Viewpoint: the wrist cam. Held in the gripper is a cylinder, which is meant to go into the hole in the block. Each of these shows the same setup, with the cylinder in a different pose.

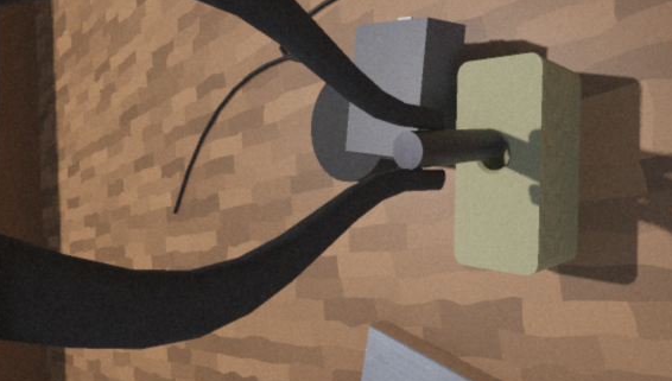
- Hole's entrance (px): (492, 153)
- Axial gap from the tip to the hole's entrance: 0.7 mm

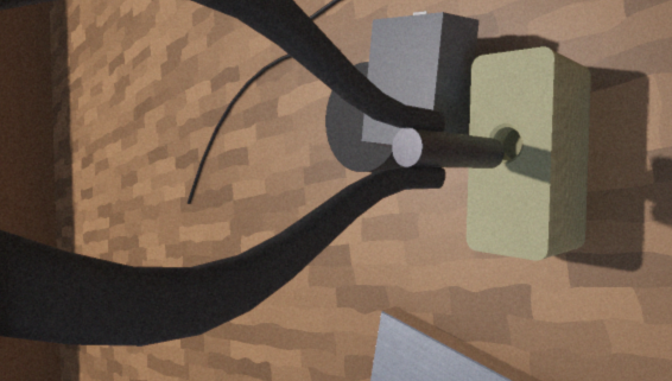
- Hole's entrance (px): (505, 143)
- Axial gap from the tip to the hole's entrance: 9.2 mm

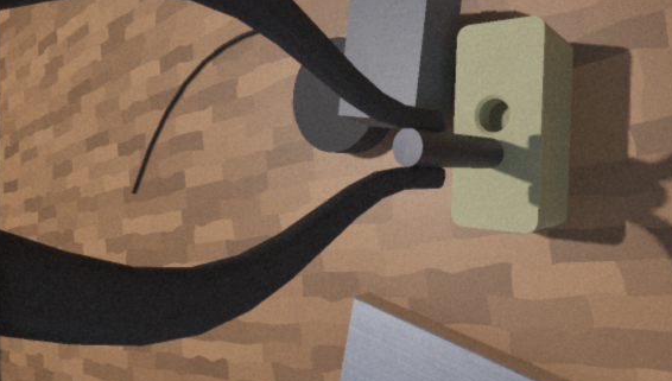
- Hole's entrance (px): (492, 115)
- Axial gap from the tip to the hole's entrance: 2.8 mm

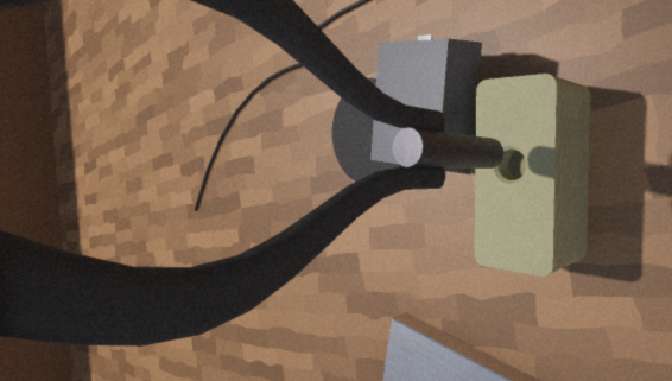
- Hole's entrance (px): (510, 164)
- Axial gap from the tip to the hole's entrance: 18.0 mm

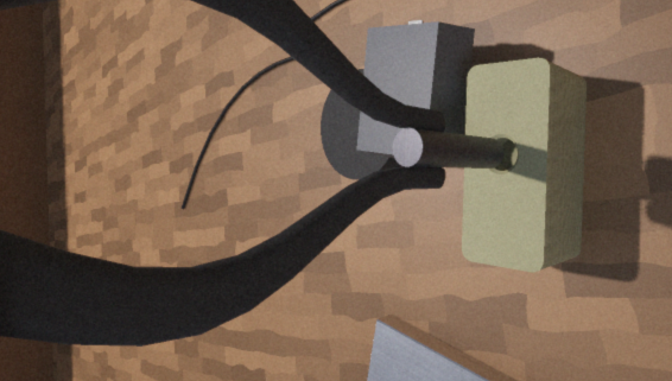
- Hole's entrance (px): (500, 154)
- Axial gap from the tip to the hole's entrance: 7.6 mm

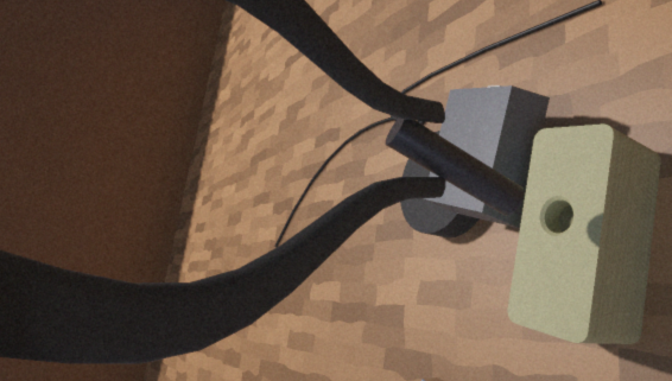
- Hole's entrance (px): (556, 215)
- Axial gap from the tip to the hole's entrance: 27.3 mm

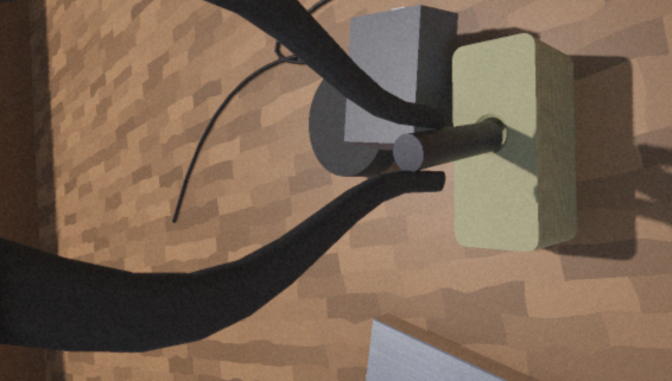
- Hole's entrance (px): (489, 133)
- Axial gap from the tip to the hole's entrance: 2.6 mm

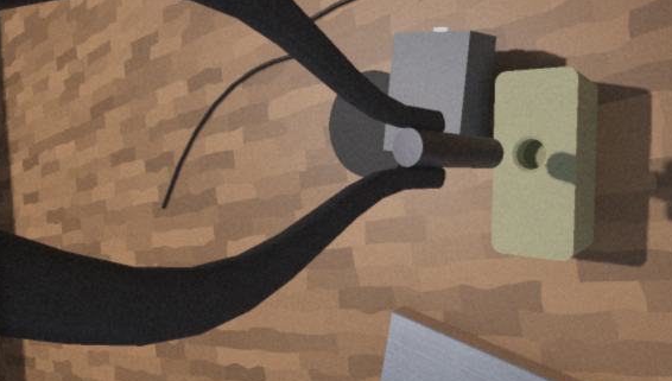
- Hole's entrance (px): (530, 154)
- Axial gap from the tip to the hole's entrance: 28.4 mm
